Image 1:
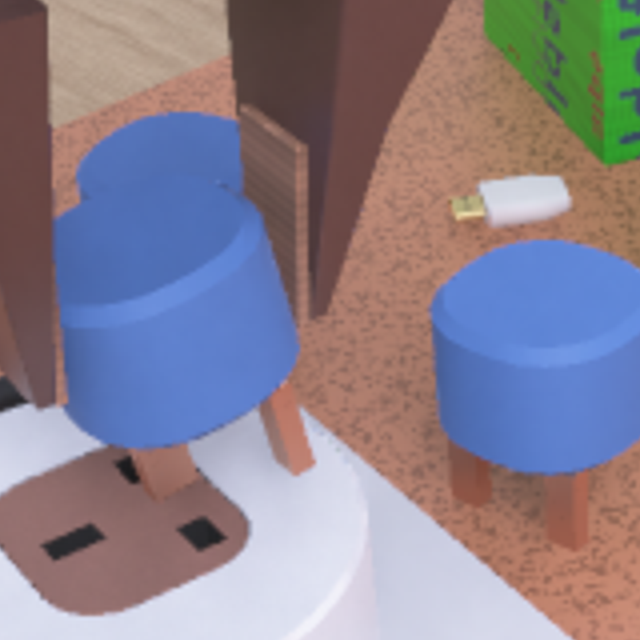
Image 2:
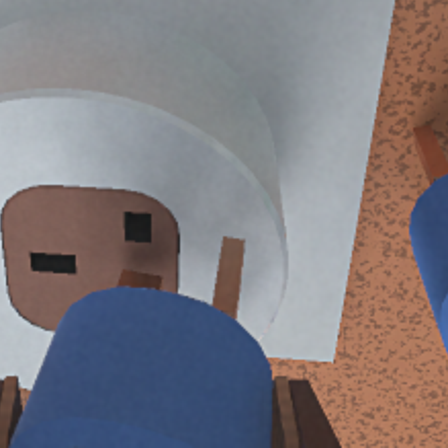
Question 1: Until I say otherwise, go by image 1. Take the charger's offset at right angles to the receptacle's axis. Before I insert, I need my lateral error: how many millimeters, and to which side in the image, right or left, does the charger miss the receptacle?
16.8 mm, right
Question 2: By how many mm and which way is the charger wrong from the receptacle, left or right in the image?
16.8 mm right
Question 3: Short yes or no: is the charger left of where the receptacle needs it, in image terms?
No
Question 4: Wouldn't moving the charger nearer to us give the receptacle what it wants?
Yes
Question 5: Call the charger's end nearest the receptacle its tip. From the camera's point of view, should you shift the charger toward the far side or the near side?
The near side
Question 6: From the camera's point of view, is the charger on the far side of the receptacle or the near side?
The far side
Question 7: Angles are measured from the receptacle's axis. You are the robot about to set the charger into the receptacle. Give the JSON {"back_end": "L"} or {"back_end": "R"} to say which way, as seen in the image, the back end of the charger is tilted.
{"back_end": "L"}
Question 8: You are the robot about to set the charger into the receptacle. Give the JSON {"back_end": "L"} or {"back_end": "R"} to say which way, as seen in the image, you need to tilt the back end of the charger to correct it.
{"back_end": "R"}
